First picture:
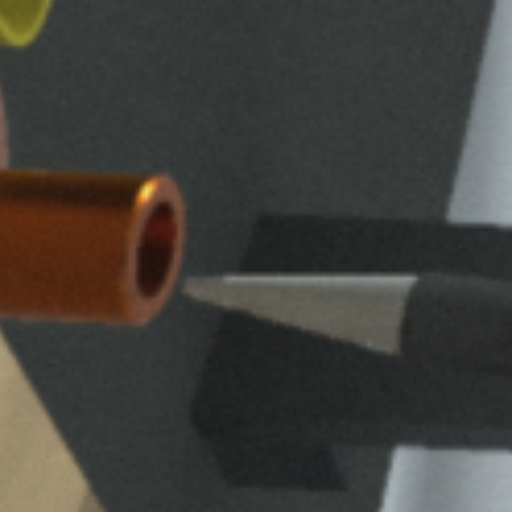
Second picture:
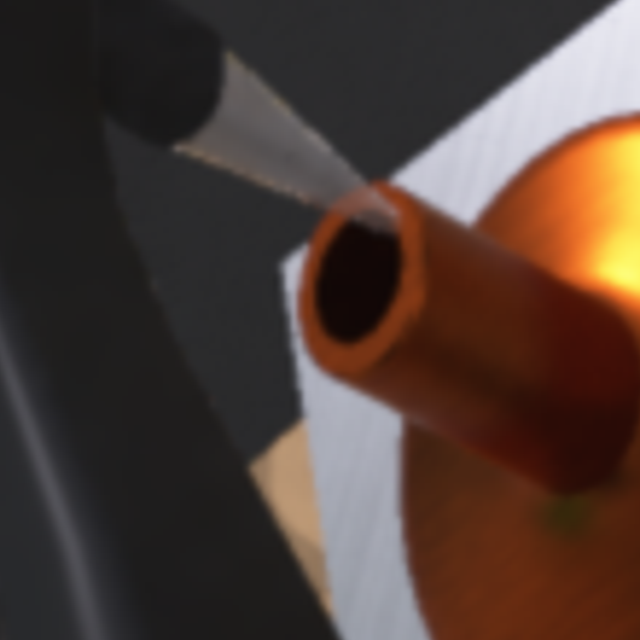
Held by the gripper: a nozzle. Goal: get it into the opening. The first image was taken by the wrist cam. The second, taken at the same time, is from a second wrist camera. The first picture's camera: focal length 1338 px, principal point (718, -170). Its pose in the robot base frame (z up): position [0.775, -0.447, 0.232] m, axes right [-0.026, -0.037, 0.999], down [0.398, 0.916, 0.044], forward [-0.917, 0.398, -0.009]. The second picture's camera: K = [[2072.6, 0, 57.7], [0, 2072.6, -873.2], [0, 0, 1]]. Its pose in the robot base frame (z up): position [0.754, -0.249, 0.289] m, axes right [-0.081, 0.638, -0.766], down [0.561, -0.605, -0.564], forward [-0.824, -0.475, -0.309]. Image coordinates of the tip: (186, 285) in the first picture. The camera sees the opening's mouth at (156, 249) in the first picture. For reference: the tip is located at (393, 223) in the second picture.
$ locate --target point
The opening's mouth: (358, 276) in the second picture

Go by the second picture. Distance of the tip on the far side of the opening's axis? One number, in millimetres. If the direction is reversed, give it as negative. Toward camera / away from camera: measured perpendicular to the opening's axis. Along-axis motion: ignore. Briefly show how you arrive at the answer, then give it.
The second picture: tip at (393, 223), opening at (358, 276)
The first picture: tip at (186, 285), opening at (156, 249)
Let g be the gap along the axis, d the offset away from the second picture's camera, and s the offset downward in the second picture
s ≈ -4.2 mm
In the second picture it looks -1.0 mm out along the axis: 0.77 g + 0.64 d + 0.01 s = -1.0
In the first picture it looks 3.3 mm across the axis (down is positive): -1.0 d + 0.08 s = 3.3
Solving: g = 1.8 mm, d = -3.6 mm
Answer: -3.6
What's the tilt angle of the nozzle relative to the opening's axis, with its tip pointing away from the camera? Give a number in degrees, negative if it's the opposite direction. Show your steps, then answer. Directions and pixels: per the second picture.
If it were straight, the nozzle would be seen about 50° from end-on
It's seen about 45° from end-on
Its back end leans 50 - 45 = 5° toward the camera, so its tip points away from the camera
Answer: 5
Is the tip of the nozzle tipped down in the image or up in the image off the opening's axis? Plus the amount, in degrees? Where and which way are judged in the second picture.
Down, 3°
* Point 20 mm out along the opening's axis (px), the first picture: (364, 259)
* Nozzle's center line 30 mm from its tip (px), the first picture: (488, 326)
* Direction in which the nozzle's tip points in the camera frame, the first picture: [-0.99, -0.14, -0.02]
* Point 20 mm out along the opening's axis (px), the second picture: (152, 164)
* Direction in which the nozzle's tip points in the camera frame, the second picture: [0.70, 0.61, 0.37]
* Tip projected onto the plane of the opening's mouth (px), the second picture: (410, 233)
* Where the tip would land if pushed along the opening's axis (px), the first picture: (169, 284)
